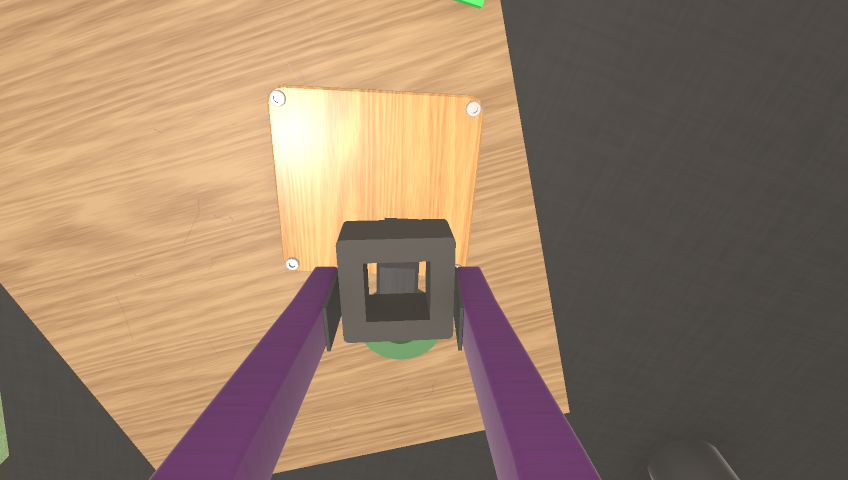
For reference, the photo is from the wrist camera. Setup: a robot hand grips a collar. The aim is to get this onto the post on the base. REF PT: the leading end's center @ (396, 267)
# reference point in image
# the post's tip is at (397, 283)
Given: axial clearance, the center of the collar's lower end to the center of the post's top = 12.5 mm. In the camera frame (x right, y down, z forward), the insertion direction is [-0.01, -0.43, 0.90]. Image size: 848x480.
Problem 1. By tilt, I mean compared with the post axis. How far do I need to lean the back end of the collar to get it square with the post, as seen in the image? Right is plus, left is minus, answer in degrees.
-3°
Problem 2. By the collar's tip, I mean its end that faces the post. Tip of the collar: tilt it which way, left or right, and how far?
3° to the right
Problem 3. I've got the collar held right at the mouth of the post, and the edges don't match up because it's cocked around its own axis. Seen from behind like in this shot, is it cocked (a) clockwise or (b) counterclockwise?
b
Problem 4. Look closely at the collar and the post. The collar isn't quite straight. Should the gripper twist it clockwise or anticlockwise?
clockwise
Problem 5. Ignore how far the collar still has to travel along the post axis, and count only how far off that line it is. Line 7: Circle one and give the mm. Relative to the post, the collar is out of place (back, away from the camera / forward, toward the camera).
Forward, toward the camera, 14.0 mm
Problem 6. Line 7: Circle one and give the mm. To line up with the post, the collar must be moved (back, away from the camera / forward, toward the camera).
Back, away from the camera, 14.0 mm
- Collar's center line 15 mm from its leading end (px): (397, 286)
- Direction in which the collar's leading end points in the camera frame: [-0.07, -0.37, 0.93]
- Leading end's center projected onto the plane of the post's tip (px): (398, 252)
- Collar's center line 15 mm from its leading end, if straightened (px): (395, 289)
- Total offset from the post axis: 14.0 mm
